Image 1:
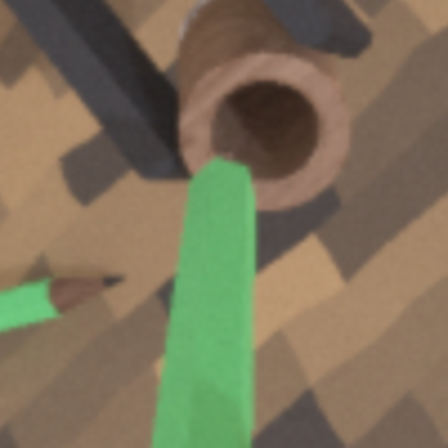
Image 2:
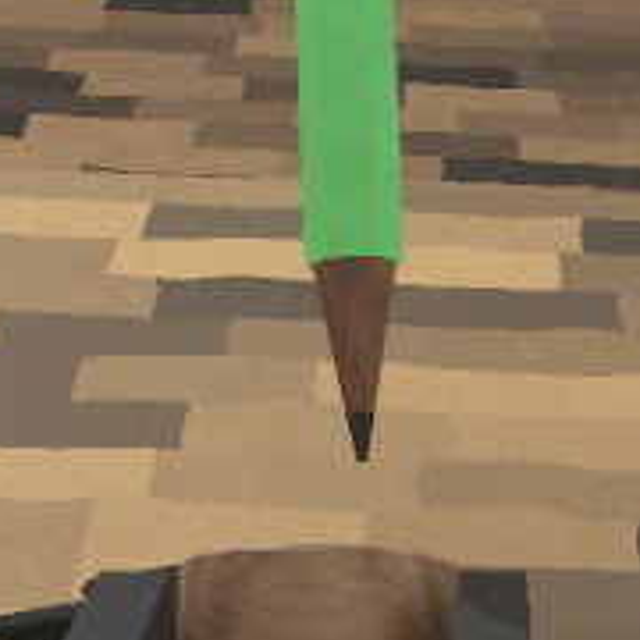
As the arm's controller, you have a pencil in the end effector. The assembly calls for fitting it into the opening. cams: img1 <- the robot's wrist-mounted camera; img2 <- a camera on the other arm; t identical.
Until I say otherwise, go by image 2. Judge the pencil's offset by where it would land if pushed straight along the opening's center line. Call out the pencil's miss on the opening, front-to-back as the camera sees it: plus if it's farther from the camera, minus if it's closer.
-4 mm
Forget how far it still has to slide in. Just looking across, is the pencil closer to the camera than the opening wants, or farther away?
closer
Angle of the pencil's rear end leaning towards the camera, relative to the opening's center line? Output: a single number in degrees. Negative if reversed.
+7.0
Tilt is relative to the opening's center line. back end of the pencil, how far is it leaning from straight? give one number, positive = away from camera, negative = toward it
-7.0°
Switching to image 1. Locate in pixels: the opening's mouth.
(265, 134)
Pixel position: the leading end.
(225, 152)
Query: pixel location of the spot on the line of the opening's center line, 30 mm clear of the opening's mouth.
(280, 232)
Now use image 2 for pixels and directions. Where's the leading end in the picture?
(362, 462)
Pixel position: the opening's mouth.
(320, 563)
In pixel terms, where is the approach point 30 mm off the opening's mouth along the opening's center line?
(325, 211)
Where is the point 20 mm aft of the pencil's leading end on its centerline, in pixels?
(352, 213)
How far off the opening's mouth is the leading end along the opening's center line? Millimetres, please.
8 mm
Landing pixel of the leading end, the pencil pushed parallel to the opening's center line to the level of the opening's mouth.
(361, 556)
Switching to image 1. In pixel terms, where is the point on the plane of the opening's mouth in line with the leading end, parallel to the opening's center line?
(223, 130)
